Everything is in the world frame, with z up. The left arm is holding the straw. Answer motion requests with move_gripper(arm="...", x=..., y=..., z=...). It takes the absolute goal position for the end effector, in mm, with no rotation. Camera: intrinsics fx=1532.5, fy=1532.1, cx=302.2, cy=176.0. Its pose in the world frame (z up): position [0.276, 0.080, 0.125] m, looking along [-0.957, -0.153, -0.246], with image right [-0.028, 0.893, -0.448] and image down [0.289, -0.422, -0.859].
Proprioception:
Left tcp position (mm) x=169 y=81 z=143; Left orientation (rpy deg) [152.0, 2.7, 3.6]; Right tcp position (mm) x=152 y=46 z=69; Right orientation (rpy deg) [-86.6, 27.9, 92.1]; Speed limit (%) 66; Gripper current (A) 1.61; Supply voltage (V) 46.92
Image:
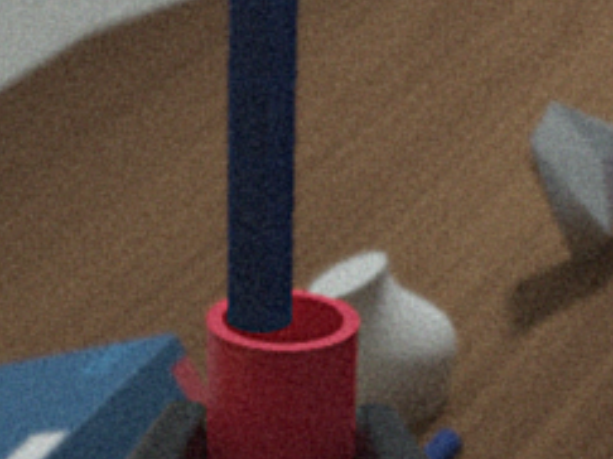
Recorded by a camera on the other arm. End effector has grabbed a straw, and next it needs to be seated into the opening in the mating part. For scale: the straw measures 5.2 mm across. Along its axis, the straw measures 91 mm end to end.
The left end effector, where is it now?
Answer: x=169 y=81 z=143
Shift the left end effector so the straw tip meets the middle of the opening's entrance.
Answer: move_gripper(arm="left", x=162, y=81, z=140)
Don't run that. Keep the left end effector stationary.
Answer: move_gripper(arm="left", x=169, y=81, z=143)
